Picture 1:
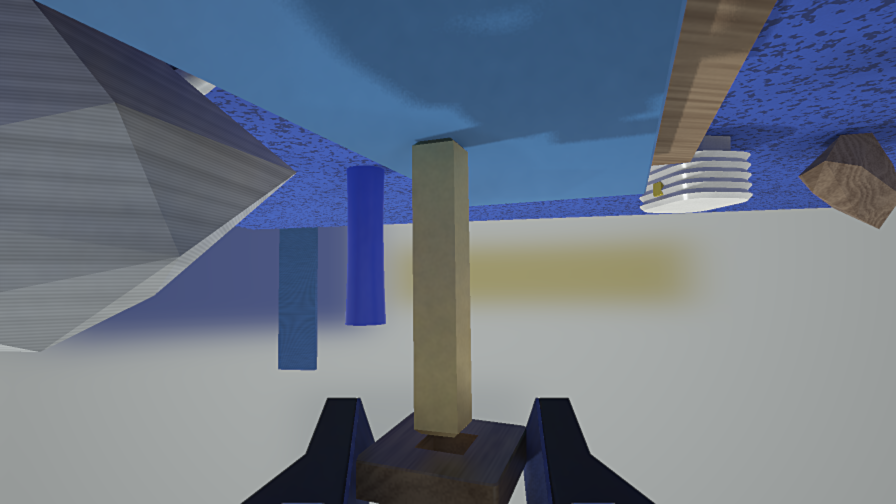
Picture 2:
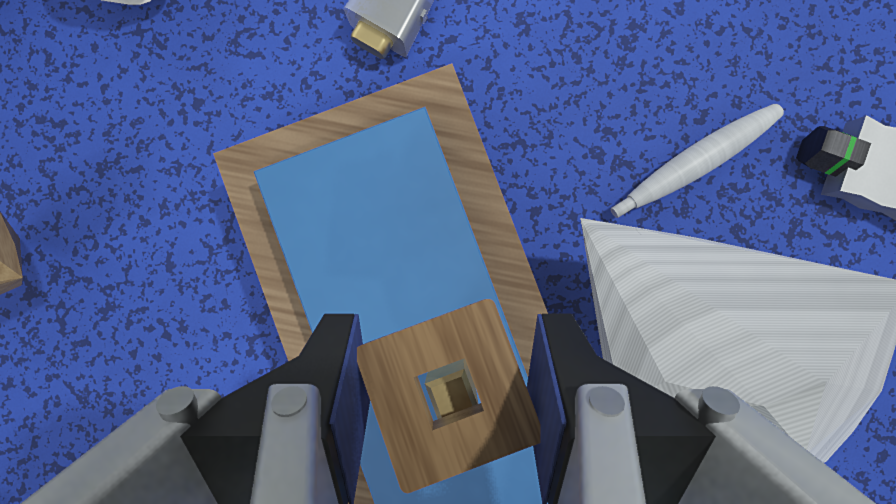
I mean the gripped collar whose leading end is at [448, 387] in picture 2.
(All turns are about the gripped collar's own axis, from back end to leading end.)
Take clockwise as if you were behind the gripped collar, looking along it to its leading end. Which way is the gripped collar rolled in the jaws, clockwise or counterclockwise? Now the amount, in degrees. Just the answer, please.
Counterclockwise, 20 degrees
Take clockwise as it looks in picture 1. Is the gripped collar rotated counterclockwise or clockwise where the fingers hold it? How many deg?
Clockwise, 20 degrees
